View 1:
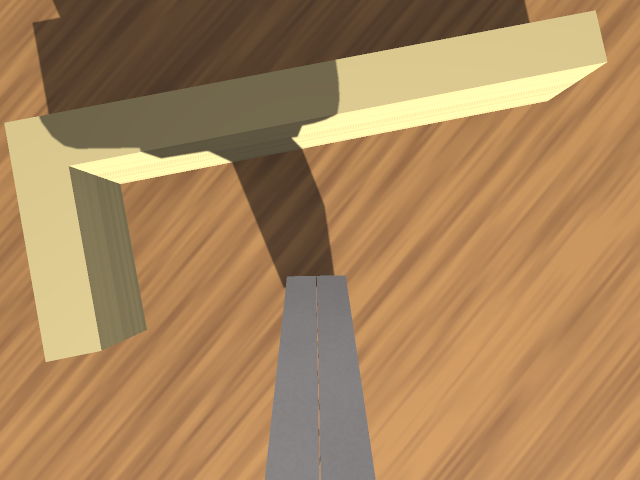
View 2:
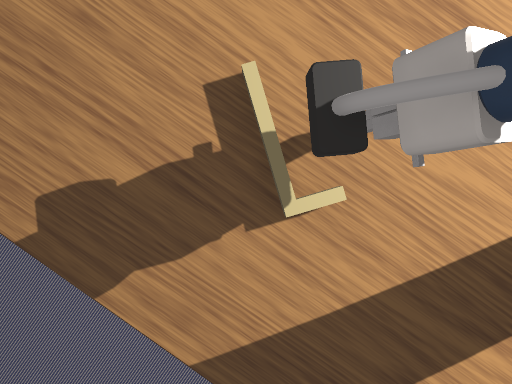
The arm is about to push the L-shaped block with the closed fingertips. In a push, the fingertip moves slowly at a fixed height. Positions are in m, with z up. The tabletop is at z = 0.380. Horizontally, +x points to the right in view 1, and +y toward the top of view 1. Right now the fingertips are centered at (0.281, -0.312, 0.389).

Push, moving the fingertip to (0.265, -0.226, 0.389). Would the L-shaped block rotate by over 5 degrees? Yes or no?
Yes
